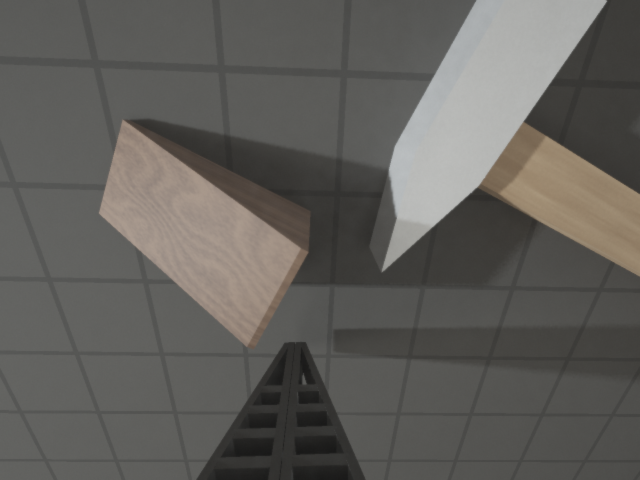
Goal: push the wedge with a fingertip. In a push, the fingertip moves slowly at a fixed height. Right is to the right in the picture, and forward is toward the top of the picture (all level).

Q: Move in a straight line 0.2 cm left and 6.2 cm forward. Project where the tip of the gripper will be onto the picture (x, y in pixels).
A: [283, 202]

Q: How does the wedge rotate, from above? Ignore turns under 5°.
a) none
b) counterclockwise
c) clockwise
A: b

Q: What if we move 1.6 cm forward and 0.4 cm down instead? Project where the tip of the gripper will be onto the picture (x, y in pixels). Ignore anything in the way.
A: [295, 316]
